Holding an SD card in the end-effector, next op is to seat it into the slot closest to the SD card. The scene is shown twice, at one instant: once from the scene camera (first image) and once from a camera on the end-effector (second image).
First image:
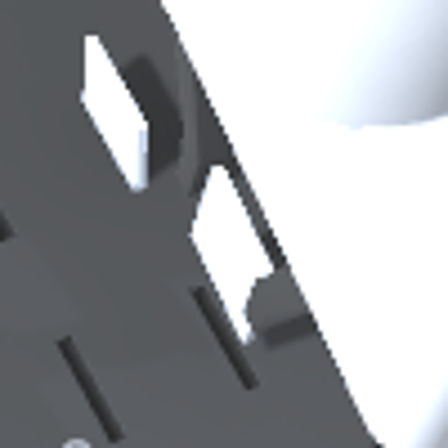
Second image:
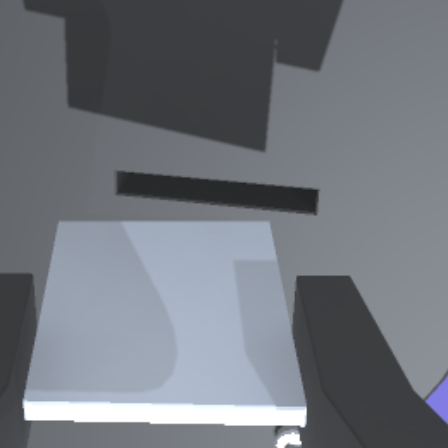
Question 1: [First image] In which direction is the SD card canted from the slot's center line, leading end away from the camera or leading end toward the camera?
away
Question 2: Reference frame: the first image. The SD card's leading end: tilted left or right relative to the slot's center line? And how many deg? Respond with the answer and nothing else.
left, 5 deg
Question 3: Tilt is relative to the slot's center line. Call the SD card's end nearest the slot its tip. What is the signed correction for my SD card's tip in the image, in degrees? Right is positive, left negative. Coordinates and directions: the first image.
5°
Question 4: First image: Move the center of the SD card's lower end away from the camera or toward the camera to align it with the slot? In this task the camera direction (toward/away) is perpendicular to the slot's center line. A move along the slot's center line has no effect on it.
toward
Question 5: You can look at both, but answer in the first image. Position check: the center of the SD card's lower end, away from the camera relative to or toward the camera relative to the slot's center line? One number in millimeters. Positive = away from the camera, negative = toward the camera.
3.5
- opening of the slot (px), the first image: (225, 336)
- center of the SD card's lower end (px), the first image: (222, 287)
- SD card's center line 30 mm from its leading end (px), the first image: (243, 227)
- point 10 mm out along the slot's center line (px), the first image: (228, 307)
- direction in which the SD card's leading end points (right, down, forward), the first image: [-0.07, 0.27, 0.96]
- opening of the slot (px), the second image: (213, 192)
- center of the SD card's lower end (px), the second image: (162, 228)
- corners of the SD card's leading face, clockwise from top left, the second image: (58, 220), (269, 220), (268, 236), (59, 236)
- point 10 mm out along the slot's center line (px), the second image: (197, 229)
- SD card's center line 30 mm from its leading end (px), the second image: (162, 399)
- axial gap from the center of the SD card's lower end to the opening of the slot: 11.5 mm
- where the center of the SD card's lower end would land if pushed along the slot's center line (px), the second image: (183, 185)
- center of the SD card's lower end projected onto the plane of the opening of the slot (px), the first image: (218, 320)
